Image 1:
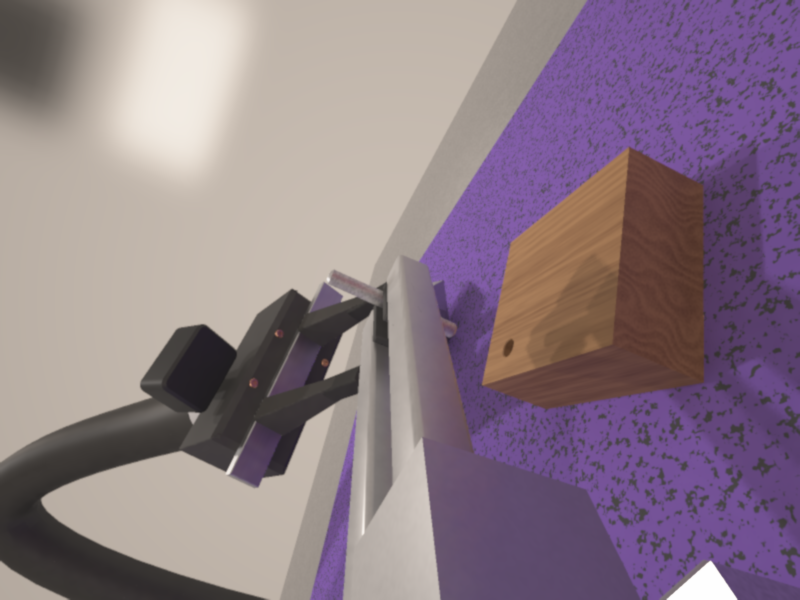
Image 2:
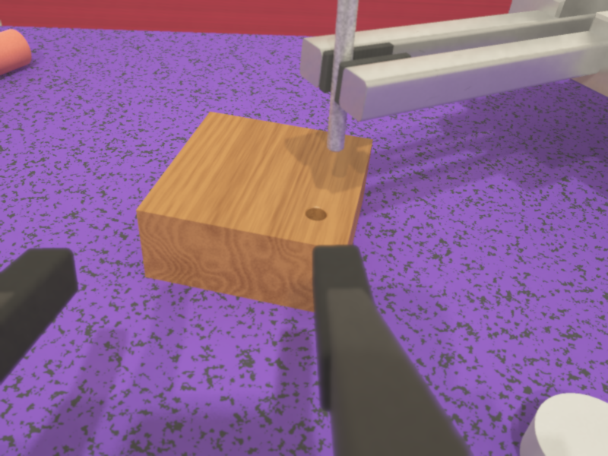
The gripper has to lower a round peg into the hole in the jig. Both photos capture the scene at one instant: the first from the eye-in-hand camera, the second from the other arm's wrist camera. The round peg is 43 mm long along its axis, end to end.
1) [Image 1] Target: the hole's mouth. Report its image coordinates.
(508, 347)

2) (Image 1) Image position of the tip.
(454, 331)

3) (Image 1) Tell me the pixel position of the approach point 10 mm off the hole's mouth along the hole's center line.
(481, 337)

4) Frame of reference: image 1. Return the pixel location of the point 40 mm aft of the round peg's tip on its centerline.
(337, 279)

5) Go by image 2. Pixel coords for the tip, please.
(335, 149)

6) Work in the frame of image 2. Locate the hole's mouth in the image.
(316, 213)

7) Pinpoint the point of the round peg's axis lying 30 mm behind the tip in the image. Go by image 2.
(344, 40)

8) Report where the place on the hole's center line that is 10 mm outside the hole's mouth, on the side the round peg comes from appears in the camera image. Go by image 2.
(319, 185)

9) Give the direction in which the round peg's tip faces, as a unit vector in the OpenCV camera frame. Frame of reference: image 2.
[-0.04, 0.80, 0.60]

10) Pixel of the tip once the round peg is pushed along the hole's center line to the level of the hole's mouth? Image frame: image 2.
(327, 209)

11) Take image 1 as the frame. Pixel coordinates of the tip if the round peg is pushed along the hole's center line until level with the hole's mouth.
(511, 353)

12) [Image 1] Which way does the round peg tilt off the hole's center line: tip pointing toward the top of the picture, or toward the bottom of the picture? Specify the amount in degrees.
Down, 2°

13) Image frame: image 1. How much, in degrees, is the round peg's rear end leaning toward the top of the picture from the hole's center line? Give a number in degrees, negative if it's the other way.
2

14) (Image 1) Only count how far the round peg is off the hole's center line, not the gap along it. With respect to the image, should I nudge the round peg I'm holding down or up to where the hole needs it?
up

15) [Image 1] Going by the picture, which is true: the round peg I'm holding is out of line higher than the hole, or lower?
lower

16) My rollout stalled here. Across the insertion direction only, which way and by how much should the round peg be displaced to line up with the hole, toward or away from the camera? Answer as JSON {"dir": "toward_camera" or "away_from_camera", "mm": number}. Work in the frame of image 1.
{"dir": "away_from_camera", "mm": 3.7}

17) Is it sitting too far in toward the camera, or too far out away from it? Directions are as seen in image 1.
Too far in toward the camera

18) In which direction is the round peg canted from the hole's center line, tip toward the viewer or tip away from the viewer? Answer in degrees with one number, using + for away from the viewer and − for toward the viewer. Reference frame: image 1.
1
